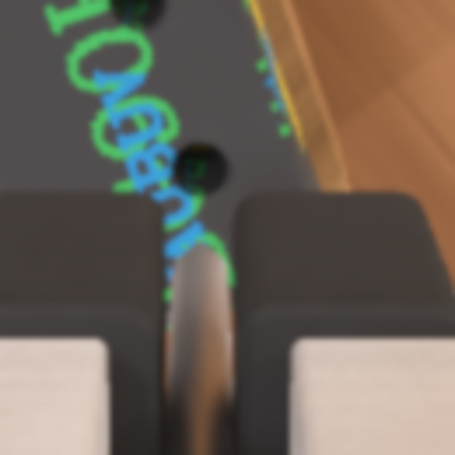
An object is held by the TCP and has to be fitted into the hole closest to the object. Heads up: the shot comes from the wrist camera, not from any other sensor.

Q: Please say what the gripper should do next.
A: It's lined up and straight, so push it straight in.
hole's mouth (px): [199, 171]
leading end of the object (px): [200, 244]
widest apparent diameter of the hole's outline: 57 px
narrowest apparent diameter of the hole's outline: 54 px
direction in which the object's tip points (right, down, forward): [0.00, -0.17, 0.98]
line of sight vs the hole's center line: 18°
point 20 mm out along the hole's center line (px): [199, 260]
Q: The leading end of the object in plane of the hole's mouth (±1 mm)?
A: no
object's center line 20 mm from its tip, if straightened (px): [200, 363]
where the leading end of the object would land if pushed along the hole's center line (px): [200, 171]
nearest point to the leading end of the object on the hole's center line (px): [199, 244]
